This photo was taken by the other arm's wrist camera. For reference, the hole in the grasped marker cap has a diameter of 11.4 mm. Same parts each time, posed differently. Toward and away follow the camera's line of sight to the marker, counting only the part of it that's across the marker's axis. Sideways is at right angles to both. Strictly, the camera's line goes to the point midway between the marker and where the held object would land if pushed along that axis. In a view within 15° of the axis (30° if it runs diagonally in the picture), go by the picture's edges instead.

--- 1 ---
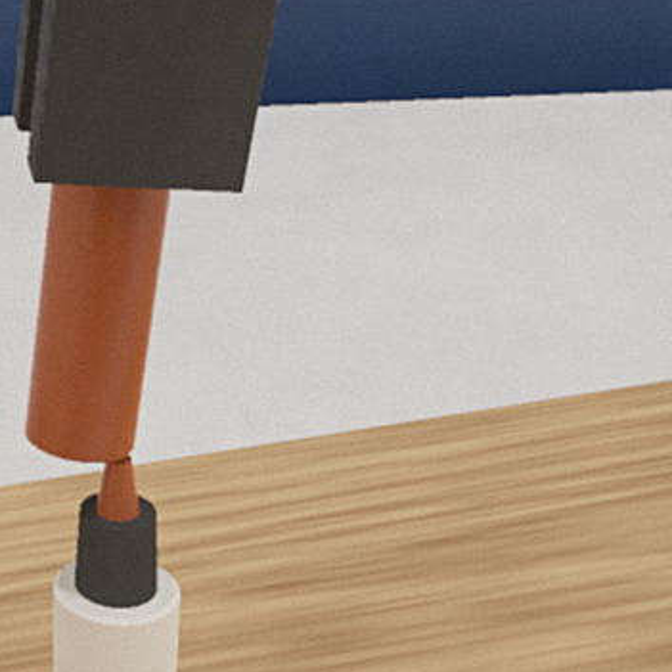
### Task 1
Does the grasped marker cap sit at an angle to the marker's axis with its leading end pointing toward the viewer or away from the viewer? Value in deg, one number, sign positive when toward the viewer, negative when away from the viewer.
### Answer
3
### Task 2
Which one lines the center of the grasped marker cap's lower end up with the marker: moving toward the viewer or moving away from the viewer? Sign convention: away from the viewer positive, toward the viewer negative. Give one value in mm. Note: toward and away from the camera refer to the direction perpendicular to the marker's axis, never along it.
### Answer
-2.2
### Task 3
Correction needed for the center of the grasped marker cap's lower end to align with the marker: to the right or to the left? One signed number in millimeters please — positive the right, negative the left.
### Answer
4.8

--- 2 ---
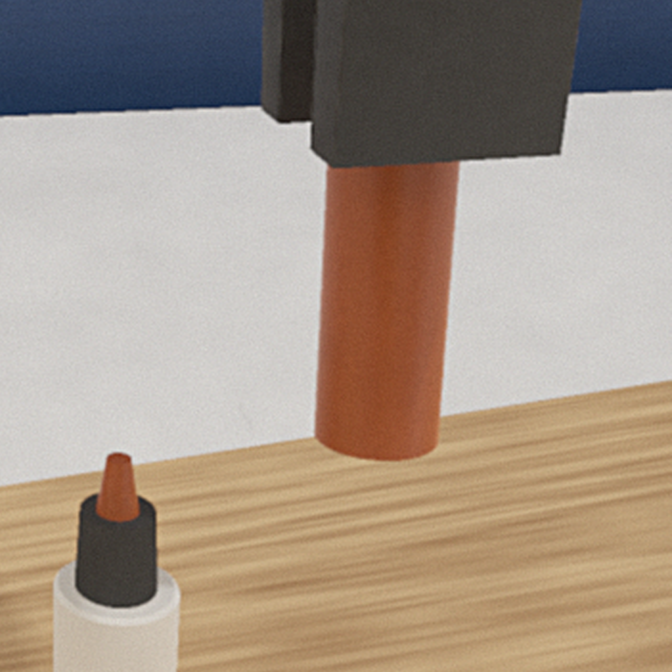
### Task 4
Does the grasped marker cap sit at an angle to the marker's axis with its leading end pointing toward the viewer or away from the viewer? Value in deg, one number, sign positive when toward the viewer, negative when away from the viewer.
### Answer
5
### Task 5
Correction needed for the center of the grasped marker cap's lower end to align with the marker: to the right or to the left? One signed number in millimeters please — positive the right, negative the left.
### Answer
-28.6

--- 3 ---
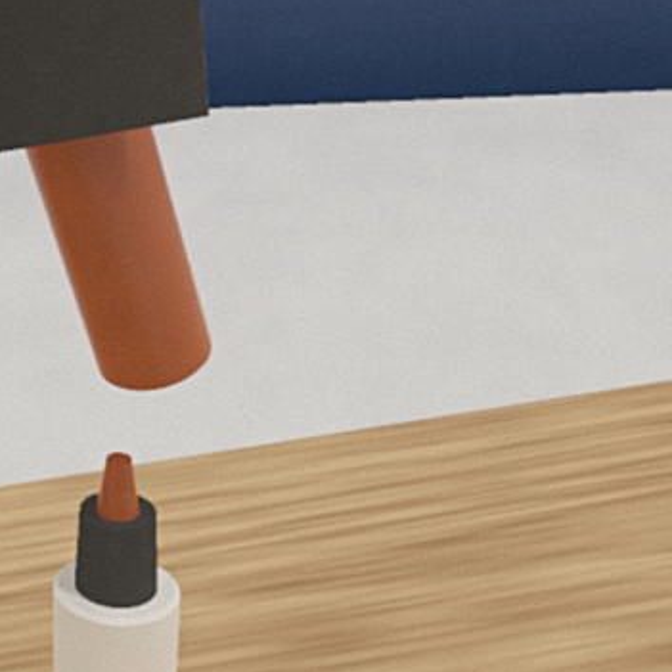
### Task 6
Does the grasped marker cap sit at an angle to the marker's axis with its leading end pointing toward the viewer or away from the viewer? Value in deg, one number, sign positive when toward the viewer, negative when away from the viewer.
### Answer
-14
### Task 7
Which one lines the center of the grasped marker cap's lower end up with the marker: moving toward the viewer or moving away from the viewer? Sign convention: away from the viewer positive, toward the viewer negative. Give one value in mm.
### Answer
-2.1
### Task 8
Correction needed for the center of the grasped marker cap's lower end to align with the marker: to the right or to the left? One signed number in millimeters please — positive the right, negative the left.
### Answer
-3.8

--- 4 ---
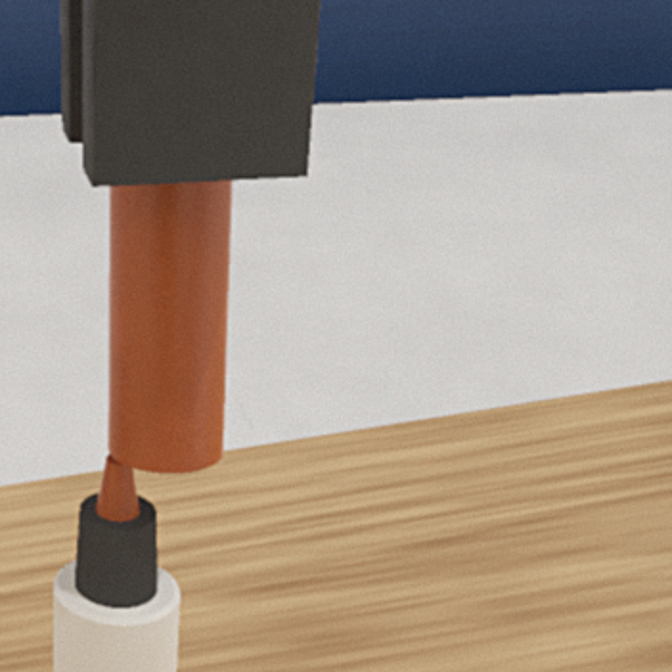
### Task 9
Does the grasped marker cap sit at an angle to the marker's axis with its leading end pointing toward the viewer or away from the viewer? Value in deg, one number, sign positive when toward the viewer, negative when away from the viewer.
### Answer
6
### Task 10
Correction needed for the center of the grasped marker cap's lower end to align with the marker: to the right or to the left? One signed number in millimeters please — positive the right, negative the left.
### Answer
-5.3

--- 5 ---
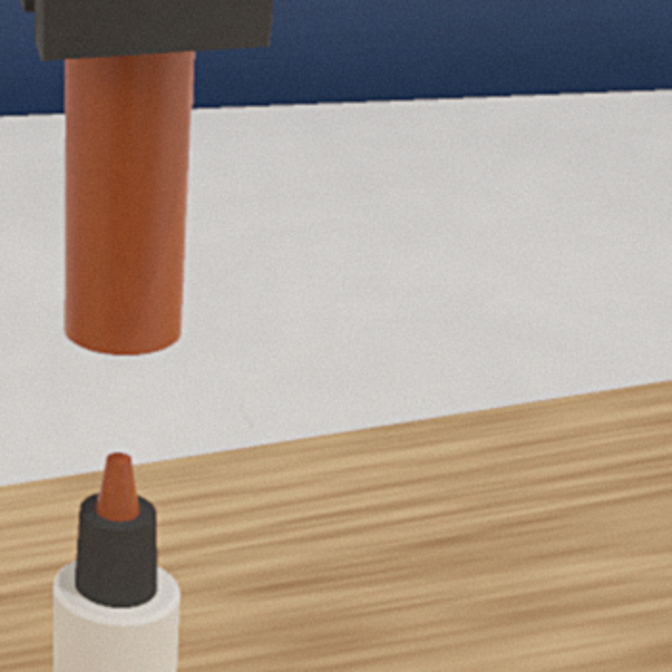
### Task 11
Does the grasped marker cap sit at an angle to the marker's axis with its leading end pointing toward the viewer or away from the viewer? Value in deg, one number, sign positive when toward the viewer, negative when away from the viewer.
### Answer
0
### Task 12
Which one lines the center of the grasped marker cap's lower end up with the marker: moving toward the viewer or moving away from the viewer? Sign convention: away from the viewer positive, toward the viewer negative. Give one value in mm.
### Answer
0.0
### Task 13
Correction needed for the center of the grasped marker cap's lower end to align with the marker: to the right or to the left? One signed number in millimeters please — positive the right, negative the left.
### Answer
0.0

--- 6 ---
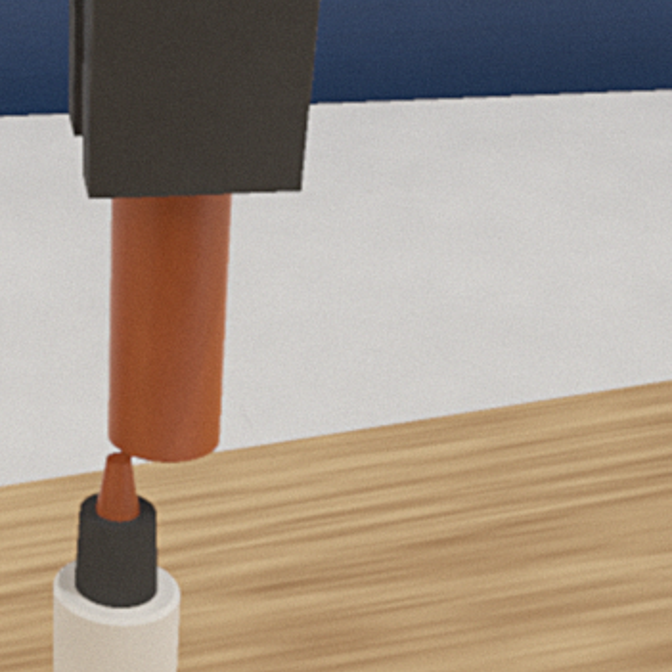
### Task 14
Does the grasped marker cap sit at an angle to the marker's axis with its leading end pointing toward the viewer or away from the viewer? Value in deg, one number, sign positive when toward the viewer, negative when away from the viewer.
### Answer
1
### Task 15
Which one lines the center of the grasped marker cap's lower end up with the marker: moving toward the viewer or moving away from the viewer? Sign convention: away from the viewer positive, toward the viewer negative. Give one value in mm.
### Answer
-5.2
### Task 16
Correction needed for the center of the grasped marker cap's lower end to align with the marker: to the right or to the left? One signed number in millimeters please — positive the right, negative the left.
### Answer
-5.1

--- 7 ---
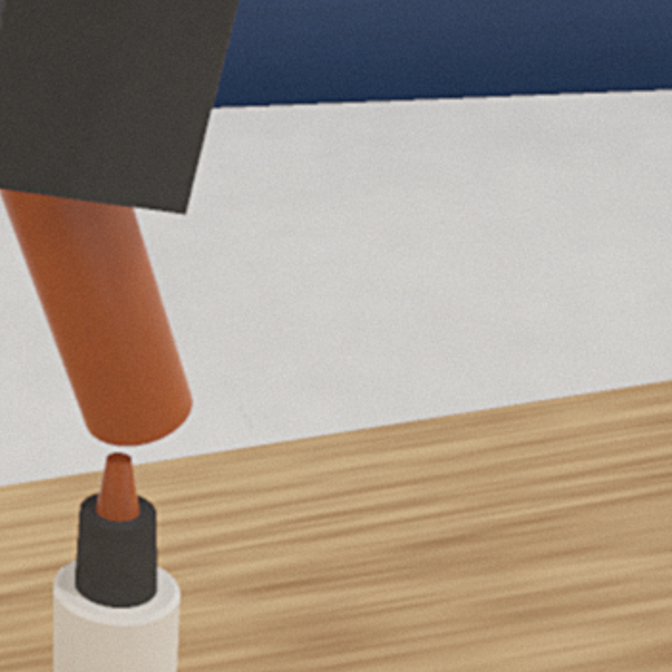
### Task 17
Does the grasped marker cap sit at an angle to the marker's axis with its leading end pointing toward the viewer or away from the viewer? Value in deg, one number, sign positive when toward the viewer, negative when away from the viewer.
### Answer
-15
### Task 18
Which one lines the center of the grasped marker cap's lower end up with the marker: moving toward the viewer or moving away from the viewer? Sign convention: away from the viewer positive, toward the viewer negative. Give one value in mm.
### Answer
-5.6
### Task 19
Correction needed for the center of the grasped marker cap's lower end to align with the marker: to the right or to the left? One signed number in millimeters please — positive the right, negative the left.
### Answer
-2.1
